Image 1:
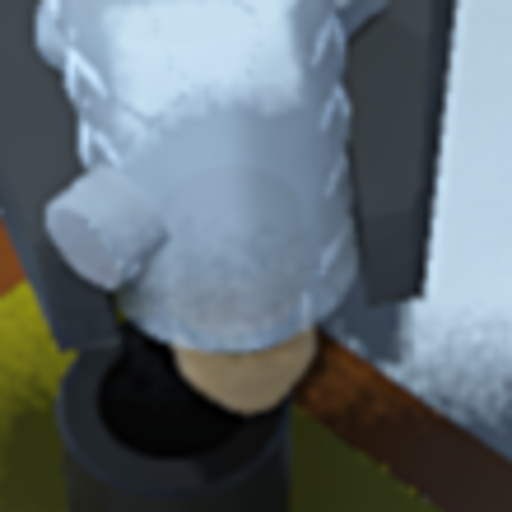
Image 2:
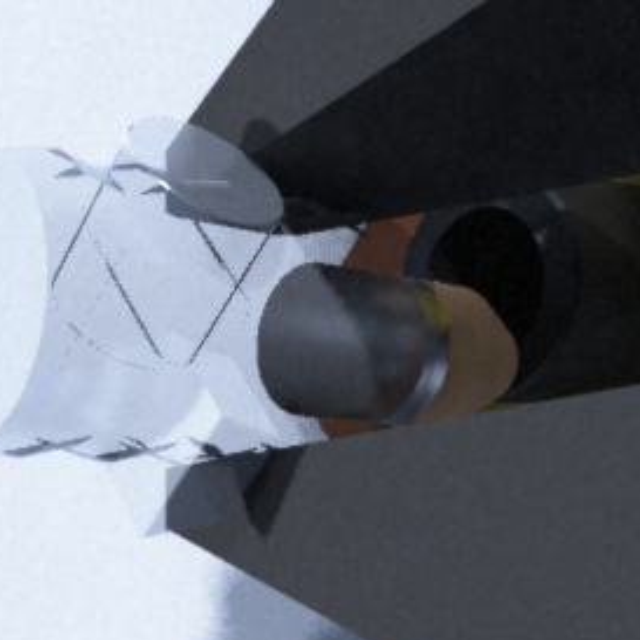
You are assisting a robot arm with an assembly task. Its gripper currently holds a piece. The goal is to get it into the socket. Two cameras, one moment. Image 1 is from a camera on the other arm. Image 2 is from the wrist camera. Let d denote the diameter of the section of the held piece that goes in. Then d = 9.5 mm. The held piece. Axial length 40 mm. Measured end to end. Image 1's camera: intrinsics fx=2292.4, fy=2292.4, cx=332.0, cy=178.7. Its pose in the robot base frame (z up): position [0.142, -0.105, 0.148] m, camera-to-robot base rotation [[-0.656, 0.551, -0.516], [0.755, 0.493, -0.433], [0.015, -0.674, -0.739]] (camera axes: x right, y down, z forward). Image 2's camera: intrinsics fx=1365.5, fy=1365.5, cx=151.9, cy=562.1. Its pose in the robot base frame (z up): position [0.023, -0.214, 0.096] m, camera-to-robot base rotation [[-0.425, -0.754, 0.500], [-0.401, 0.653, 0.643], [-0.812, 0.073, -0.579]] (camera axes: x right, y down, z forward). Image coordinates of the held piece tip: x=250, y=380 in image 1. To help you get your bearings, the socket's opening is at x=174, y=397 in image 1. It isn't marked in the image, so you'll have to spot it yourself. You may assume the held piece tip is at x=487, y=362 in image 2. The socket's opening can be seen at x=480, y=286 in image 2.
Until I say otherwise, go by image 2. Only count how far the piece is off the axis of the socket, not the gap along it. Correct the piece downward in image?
No
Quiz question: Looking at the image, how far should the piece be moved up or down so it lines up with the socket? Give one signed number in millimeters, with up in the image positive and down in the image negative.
+5.2 mm
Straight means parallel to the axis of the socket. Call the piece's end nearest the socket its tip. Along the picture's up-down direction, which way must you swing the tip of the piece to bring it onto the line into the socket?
Upward
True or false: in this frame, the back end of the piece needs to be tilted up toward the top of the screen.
False
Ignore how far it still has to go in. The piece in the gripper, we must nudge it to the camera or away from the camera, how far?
Away from the camera, 1.4 mm.
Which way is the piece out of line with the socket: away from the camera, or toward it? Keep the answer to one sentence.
It is out of line toward the camera.
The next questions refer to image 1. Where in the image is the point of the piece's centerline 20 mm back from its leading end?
x=223, y=188
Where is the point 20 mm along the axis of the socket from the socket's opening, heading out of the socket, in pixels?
x=162, y=204
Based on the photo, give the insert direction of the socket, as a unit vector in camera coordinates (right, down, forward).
[-0.02, 0.67, 0.74]
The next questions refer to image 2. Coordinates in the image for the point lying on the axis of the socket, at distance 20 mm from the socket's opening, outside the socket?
x=261, y=271
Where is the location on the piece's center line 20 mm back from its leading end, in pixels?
x=267, y=334
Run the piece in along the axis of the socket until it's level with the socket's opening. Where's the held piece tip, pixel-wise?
x=490, y=362
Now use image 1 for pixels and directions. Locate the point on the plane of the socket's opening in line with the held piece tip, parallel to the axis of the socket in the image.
x=250, y=383
